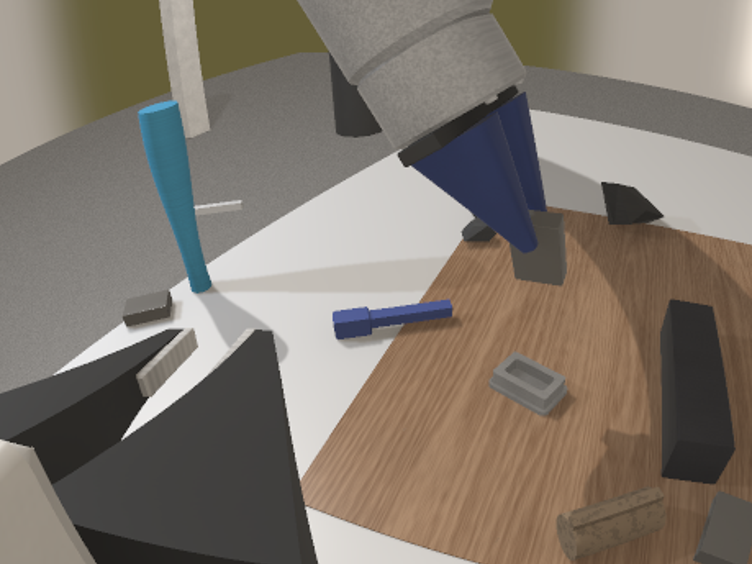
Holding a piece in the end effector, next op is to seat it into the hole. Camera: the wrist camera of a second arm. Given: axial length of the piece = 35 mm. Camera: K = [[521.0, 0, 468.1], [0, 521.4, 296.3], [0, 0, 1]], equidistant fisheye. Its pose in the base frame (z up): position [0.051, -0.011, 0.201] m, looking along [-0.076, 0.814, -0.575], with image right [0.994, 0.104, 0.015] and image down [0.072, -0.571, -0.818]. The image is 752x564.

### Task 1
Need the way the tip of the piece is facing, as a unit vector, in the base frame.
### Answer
[0.16, 0.25, -0.95]
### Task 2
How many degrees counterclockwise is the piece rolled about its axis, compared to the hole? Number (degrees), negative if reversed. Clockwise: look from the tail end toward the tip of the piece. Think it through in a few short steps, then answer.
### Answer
Across its tip, its midline runs from [517, 271] to [564, 278]
Matched to the hole, that would run from [520, 266] to [562, 284]
So it's rolled about 17° counterclockwise
=> 17
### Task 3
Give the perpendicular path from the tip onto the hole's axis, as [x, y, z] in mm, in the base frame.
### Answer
[0.0, -0.5, 0.0]
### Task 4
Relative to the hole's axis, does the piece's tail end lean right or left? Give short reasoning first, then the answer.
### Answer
Tip at [541, 275]
30 mm back along its center line: [535, 226]
If it were straight, that would be at [547, 216]
The difference has a component of 10.3 px left
At about 2.35 px/mm, that's 10.3 / 2.35 = 4.4 mm
Its tail end leans asin(4.4 / 30) = 8° that way, so its tip points right
=> left
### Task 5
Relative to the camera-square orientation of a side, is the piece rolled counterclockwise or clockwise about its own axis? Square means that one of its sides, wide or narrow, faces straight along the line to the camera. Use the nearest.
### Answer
clockwise
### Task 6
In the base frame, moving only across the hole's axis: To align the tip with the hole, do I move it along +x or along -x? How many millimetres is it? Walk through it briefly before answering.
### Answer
Move right ≈ 0.1 mm, along [1.00, -0.07, 0.00]
Move to the far side ≈ -0.5 mm, along [0.07, 1.00, 0.00]
x: 0.1 × 1.0 + -0.5 × 0.07 = 0.1 mm
=> +x, 0.1 mm
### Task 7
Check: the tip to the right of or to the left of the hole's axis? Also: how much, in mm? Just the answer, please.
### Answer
left, 0.1 mm
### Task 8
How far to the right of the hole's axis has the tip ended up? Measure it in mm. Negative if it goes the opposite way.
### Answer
-0.1
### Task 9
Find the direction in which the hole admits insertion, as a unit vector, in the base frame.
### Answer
[0.00, 0.00, -1.00]
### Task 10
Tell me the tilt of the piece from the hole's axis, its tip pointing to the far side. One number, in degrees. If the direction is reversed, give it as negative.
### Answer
15
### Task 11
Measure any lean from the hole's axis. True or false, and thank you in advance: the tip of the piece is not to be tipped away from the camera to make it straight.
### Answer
True
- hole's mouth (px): [529, 374]
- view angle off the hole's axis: 47°
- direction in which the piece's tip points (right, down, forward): [0.17, 0.65, 0.74]
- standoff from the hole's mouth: 62.2 mm
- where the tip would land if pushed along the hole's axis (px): [529, 373]
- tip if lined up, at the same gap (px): [541, 275]
